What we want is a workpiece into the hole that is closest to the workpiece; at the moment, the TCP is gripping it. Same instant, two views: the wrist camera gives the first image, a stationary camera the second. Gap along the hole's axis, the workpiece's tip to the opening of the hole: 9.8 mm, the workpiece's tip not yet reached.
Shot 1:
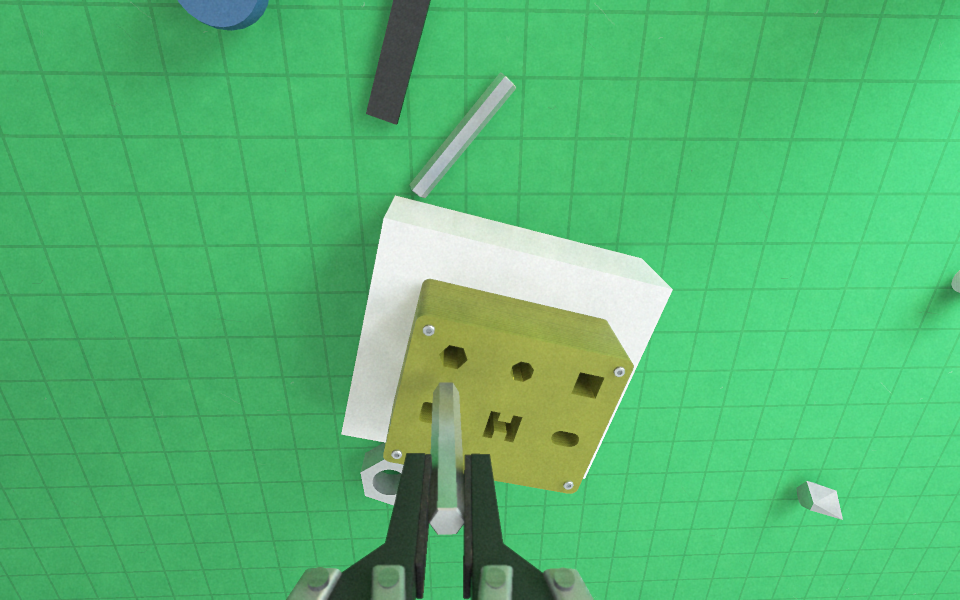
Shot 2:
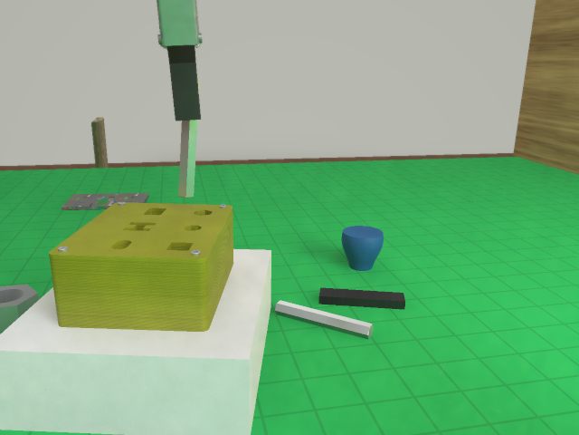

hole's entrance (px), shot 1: (453, 357)
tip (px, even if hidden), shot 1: (446, 391)
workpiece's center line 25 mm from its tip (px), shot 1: (446, 430)
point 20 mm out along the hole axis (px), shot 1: (452, 386)
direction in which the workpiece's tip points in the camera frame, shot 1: [-0.07, -0.33, 0.94]
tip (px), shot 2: (186, 195)
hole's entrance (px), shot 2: (203, 212)
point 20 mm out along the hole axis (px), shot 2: (201, 178)
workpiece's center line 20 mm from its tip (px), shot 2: (187, 161)
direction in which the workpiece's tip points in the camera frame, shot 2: [-0.11, 0.95, 0.31]
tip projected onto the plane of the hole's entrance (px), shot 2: (186, 212)
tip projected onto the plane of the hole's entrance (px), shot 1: (446, 377)
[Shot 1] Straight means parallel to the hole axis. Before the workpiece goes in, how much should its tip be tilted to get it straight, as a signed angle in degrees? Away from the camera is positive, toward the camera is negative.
-5°
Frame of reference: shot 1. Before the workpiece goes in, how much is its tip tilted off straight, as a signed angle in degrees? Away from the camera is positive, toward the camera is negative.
+5°
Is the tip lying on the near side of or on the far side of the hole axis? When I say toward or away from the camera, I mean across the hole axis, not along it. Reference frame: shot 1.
far side
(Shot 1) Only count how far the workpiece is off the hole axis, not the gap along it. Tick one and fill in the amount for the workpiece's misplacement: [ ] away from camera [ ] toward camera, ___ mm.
Away from camera, 9.3 mm
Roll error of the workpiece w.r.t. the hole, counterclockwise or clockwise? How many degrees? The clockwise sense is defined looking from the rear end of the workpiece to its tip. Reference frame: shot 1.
counterclockwise, 13°
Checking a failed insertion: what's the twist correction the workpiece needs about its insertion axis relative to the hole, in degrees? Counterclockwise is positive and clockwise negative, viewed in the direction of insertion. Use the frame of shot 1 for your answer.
-13°
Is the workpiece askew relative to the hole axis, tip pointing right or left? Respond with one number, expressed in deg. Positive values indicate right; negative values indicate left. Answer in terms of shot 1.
-1
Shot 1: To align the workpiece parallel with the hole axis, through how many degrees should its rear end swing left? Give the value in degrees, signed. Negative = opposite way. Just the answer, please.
1
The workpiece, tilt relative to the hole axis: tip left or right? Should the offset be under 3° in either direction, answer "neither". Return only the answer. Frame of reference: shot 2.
left
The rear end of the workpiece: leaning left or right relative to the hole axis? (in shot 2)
right
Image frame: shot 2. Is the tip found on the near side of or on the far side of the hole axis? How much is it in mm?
far side, 2.5 mm
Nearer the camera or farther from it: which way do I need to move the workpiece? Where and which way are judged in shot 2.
Nearer the camera.
